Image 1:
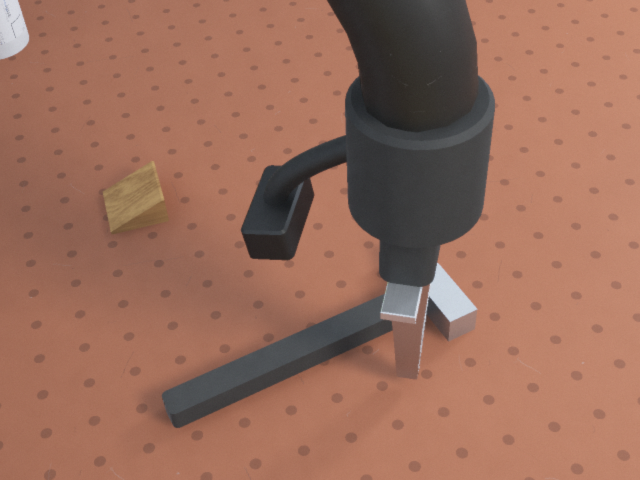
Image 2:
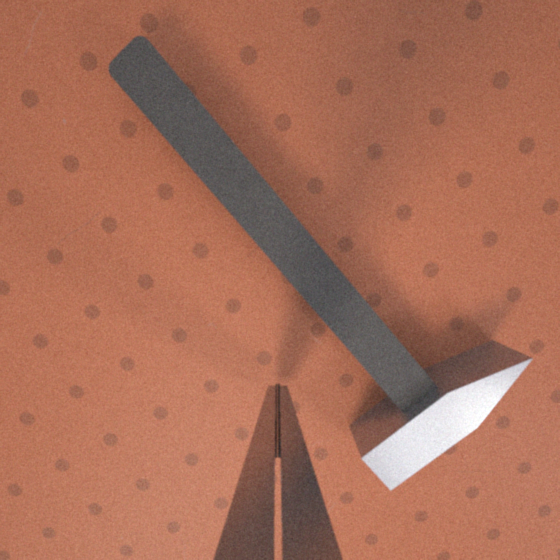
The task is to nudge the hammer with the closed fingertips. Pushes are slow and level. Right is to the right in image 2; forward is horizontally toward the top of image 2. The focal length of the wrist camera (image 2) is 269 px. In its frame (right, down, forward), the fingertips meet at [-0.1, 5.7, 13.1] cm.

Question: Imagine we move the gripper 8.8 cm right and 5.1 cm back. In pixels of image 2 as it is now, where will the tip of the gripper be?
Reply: [448, 487]

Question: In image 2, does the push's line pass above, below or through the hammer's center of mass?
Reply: Below it

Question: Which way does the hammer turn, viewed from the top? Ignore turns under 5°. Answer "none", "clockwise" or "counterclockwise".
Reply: counterclockwise
